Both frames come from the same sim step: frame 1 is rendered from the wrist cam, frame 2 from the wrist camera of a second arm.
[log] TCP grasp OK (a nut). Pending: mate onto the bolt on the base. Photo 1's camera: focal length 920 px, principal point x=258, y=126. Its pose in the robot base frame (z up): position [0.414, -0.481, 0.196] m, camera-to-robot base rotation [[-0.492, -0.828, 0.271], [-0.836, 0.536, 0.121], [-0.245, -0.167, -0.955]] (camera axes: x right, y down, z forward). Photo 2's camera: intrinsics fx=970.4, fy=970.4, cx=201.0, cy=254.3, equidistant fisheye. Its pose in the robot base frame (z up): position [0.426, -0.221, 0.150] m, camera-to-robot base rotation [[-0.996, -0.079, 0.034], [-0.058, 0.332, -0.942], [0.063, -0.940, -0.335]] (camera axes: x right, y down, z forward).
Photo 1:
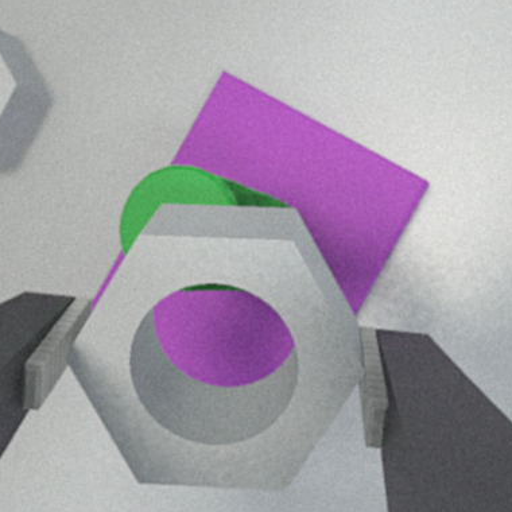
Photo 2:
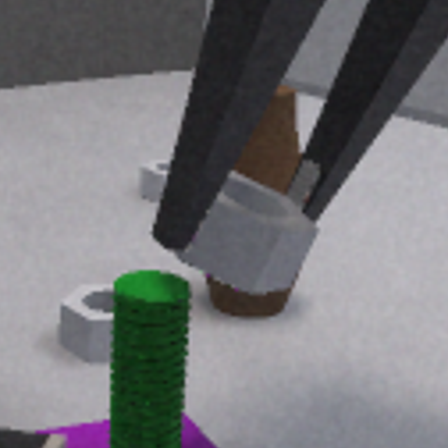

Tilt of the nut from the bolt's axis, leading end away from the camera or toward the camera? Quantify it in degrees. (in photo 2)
away, 1°

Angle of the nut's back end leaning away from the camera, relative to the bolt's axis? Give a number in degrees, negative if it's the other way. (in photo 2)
-1

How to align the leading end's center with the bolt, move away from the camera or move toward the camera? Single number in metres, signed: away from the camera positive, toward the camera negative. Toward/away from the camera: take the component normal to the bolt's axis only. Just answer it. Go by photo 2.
-0.0013

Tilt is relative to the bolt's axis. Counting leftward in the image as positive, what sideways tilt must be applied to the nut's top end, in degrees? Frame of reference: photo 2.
21°

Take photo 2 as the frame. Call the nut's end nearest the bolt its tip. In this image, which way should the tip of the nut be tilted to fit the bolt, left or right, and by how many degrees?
Right, 21 degrees
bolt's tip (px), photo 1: x=176, y=227
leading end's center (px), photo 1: x=226, y=317
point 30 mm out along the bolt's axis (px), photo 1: x=95, y=211
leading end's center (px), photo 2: x=221, y=257
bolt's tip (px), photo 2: x=152, y=283
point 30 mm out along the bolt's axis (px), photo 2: x=158, y=166
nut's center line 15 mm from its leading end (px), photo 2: x=247, y=204
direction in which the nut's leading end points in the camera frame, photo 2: [-0.41, 0.85, 0.33]
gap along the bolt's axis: 0.0075 m
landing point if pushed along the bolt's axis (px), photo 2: x=219, y=285
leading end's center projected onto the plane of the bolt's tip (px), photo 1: x=240, y=315
